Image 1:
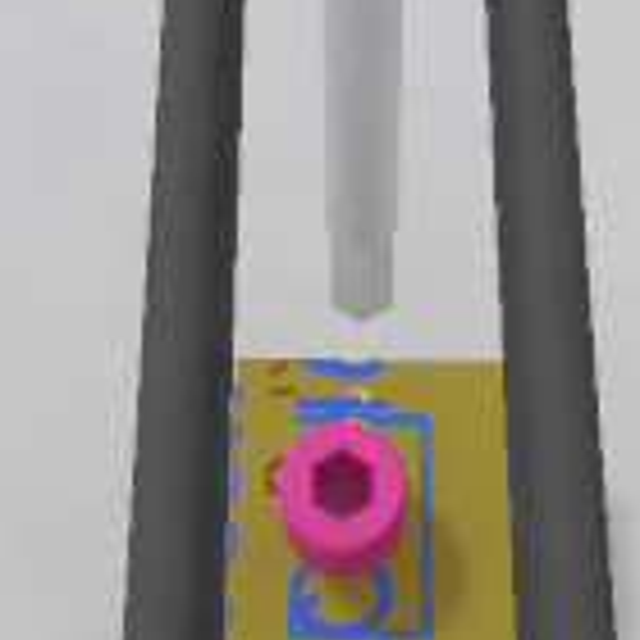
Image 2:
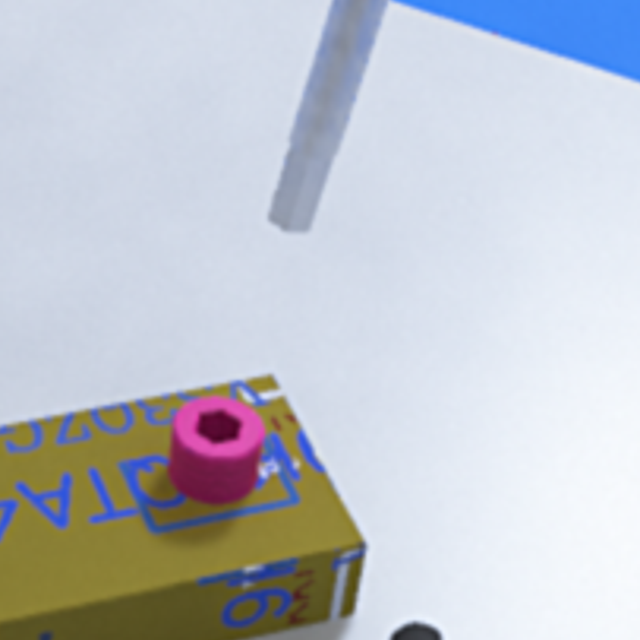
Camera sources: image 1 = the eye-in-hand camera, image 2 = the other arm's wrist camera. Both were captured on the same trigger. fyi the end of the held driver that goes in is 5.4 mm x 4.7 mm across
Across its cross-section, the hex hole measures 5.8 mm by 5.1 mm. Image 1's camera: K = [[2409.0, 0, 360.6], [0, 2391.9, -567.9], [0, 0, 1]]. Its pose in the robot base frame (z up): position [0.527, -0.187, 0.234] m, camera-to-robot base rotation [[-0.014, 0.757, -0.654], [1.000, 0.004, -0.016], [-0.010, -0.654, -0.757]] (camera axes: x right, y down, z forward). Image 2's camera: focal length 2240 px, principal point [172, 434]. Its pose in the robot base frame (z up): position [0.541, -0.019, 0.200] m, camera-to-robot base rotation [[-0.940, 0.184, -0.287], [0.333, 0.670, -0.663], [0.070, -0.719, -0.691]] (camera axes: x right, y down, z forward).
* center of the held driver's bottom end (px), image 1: [362, 293]
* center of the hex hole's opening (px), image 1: [343, 484]
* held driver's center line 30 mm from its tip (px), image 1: [362, 59]
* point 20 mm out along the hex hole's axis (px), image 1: [339, 403]
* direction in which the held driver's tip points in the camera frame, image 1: [0.00, 0.77, 0.64]
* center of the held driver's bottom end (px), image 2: [289, 221]
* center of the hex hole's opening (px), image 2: [218, 426]
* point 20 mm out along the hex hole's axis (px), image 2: [233, 295]
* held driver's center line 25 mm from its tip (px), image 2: [353, 21]
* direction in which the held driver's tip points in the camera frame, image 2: [-0.23, 0.73, 0.64]
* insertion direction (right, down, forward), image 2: [-0.07, 0.72, 0.69]
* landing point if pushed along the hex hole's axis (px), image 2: [261, 429]
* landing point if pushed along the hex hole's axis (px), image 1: [365, 428]
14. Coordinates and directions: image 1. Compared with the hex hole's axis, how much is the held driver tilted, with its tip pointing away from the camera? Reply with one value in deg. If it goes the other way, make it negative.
-9.4
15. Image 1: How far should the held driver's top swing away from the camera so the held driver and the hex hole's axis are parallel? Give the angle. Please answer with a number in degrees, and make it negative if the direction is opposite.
-9.4
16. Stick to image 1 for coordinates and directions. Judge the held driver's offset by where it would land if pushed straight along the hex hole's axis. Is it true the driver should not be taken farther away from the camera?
Yes
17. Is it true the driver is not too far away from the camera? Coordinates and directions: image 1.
No
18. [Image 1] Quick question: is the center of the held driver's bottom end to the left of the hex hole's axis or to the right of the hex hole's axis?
right
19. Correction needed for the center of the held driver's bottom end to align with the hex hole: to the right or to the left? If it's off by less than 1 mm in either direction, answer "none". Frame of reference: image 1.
left
